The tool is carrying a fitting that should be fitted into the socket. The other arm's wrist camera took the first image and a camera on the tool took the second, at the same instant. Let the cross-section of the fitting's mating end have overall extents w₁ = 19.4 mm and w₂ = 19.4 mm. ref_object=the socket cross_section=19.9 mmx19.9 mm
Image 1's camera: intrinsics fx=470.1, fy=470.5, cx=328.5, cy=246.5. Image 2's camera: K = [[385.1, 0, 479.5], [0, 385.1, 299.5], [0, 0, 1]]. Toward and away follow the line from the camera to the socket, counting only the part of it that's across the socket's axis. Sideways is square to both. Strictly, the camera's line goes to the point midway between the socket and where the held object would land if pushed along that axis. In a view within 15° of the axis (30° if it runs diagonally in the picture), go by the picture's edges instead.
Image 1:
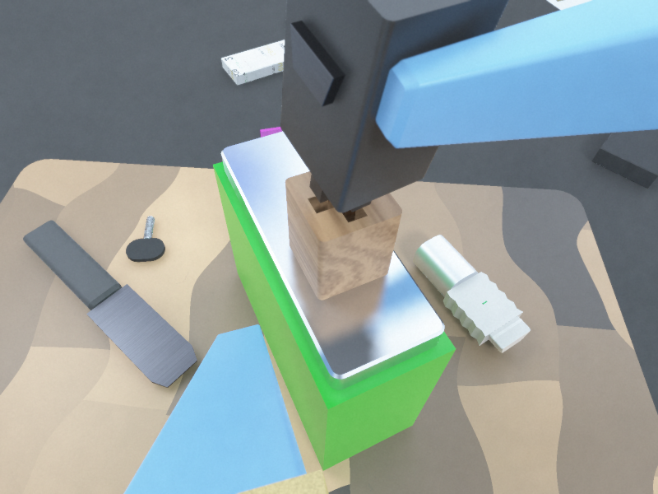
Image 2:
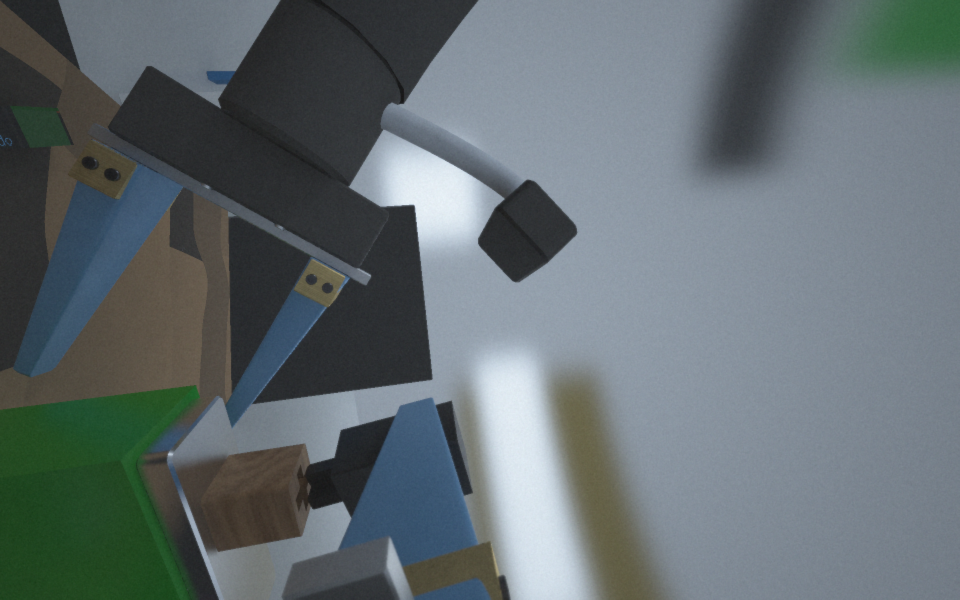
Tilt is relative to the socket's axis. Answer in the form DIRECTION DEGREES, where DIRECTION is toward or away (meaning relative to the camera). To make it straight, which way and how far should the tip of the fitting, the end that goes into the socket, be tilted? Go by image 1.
toward 7
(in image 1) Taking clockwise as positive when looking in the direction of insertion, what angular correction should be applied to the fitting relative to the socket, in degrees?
5°
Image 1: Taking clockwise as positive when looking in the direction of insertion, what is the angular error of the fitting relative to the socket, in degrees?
-5°
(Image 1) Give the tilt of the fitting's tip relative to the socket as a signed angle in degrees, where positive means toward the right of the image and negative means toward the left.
-6°
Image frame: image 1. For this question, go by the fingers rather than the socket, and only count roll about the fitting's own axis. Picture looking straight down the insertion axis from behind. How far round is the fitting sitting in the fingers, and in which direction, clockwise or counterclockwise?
6° counterclockwise
